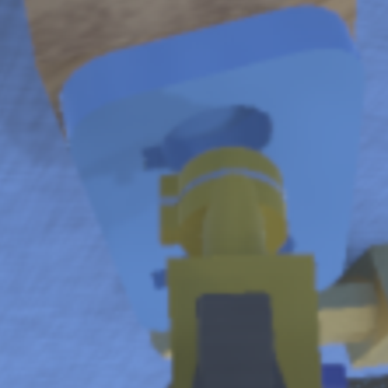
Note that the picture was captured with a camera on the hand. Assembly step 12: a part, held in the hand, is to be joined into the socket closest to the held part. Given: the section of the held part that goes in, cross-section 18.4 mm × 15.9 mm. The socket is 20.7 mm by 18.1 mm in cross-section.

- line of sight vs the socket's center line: 58°
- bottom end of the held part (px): (229, 180)
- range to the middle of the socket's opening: 14.3 cm
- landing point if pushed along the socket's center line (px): (216, 137)
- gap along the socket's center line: 8 mm
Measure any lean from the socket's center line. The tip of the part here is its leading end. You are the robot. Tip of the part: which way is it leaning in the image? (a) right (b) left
a
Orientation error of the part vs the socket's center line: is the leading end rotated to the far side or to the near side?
far side
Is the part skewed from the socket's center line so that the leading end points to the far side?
yes
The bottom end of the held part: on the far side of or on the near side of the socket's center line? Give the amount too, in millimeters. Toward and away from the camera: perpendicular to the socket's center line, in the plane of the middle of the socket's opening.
1 mm to the near side
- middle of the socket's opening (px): (217, 142)
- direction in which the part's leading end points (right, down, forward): [0.03, -0.74, 0.67]
